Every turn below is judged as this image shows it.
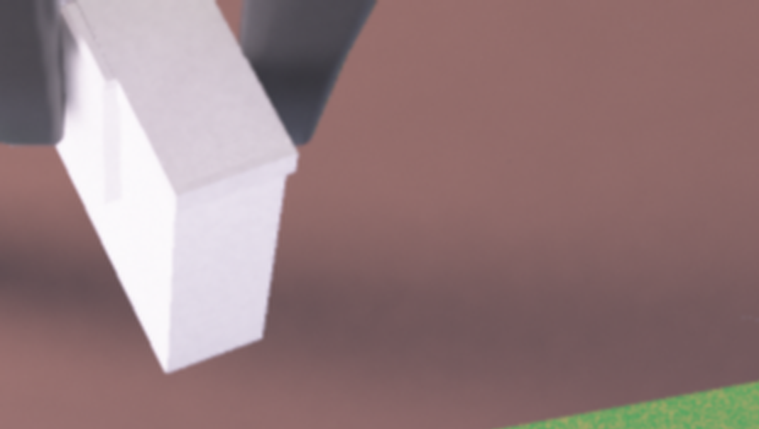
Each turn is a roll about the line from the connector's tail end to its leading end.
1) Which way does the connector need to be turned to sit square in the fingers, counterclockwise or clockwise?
clockwise

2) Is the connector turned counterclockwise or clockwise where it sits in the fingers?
counterclockwise
